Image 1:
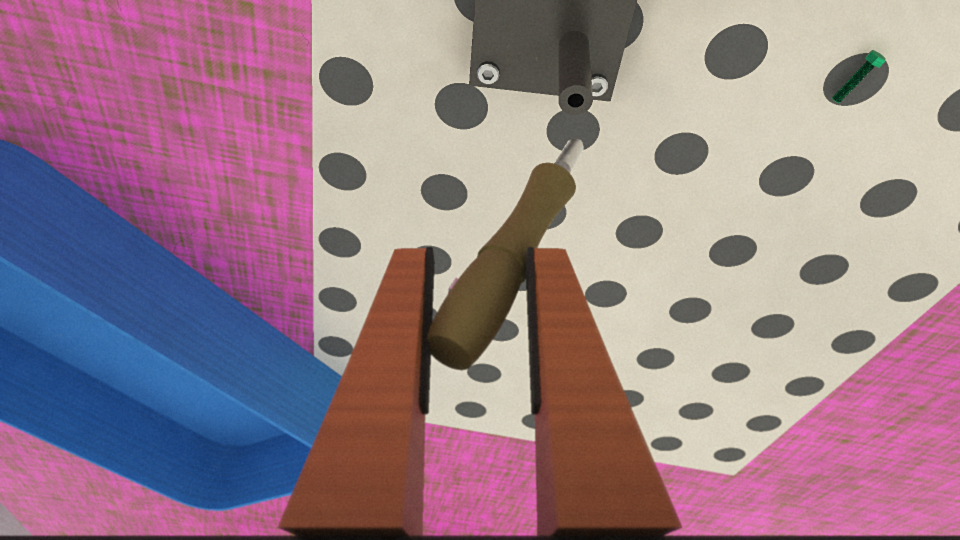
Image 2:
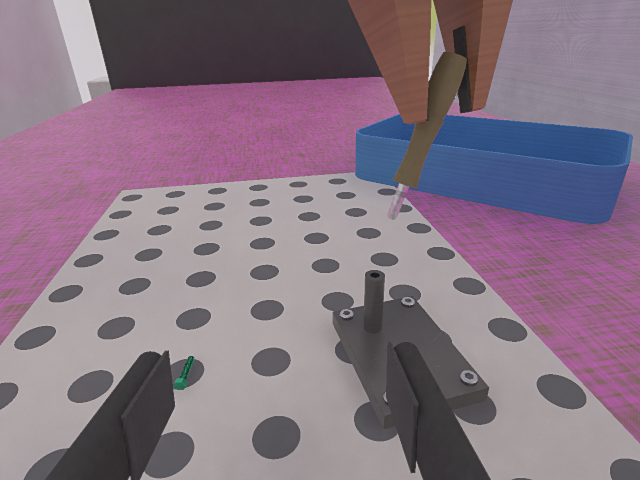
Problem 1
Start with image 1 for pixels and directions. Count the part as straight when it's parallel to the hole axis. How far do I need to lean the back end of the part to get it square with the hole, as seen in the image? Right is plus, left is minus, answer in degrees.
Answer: 21°

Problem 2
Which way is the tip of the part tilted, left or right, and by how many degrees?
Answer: Right, 21 degrees

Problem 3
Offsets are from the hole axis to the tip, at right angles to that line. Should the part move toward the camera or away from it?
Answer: away
